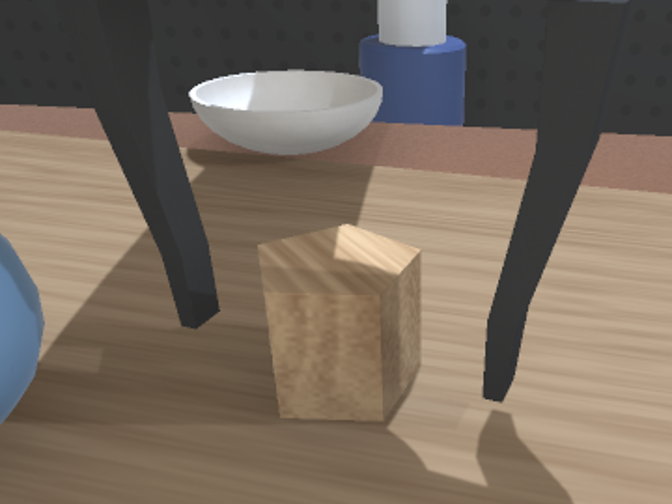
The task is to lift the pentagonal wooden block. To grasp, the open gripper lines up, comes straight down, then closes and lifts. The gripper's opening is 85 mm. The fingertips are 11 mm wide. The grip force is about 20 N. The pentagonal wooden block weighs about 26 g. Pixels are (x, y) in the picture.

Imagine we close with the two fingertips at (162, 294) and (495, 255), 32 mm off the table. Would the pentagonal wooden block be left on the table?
No
